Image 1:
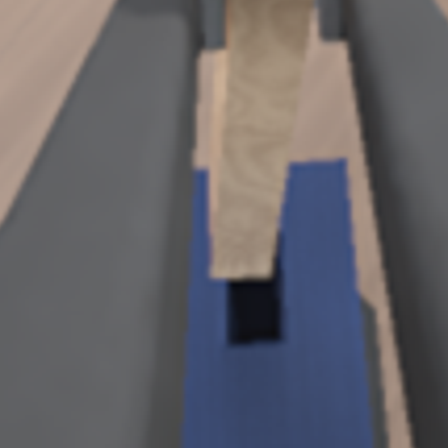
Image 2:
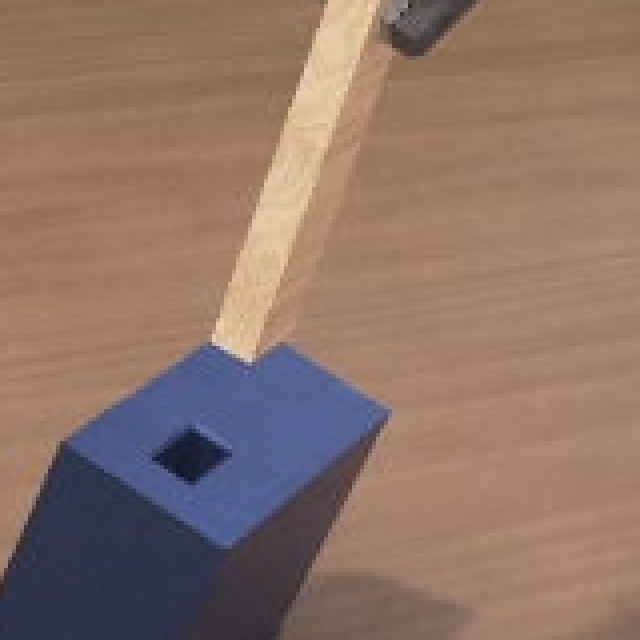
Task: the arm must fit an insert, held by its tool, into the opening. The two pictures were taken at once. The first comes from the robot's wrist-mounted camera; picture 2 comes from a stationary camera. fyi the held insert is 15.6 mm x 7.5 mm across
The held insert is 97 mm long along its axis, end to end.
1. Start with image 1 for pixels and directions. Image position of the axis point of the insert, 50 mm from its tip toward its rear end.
(259, 28)

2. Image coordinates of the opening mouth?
(251, 286)

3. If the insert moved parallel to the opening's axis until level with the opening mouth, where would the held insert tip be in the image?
(246, 286)

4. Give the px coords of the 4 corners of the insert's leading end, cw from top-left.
(208, 164), (264, 162), (269, 275), (211, 278)

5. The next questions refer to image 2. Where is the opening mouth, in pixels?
(192, 452)

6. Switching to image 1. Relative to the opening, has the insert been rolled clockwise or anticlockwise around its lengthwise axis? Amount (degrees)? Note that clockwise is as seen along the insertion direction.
0°

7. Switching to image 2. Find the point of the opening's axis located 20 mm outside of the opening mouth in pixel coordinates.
(236, 359)

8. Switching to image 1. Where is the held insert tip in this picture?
(238, 218)

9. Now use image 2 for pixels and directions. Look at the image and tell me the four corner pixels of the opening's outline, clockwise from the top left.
(151, 456), (195, 424), (232, 449), (190, 481)

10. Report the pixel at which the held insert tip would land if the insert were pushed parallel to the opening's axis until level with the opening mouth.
(196, 455)

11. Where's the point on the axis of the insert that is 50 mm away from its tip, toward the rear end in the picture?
(347, 67)

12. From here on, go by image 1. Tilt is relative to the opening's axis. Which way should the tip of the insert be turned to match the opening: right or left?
Right

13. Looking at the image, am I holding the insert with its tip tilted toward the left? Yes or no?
Yes

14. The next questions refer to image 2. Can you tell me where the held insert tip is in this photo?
(251, 337)

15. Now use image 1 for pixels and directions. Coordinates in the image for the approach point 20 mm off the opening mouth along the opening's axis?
(246, 232)

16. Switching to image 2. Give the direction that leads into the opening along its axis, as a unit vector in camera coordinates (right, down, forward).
[-0.43, 0.73, 0.53]

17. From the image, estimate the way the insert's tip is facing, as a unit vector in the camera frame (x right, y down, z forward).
[-0.36, 0.77, 0.53]

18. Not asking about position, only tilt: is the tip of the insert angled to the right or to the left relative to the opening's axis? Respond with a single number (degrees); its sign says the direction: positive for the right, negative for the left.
5

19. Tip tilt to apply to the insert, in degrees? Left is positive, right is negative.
+5°
